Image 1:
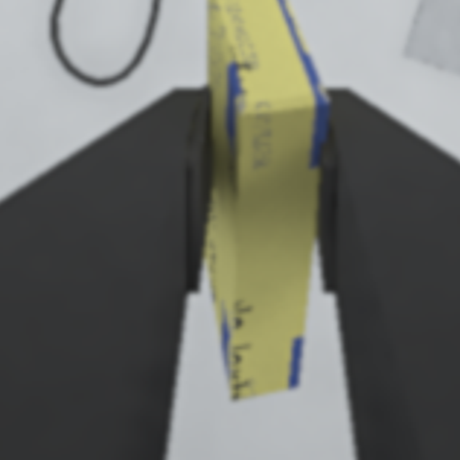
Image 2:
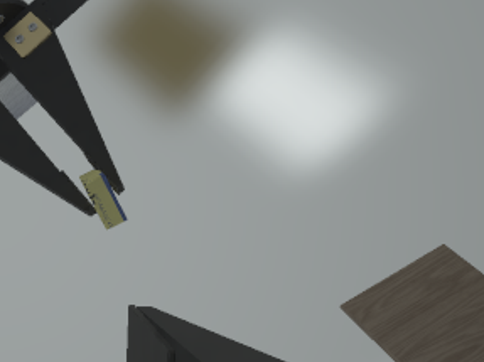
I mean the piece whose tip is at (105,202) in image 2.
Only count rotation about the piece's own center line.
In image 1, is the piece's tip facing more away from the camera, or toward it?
Away
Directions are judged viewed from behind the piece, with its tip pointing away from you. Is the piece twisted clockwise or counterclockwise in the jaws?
Counterclockwise
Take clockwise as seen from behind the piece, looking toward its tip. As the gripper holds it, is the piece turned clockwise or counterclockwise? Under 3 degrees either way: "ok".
Counterclockwise
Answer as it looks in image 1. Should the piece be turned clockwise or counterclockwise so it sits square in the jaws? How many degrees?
13 degrees clockwise
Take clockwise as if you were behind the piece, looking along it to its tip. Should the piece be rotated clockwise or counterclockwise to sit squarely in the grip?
Clockwise
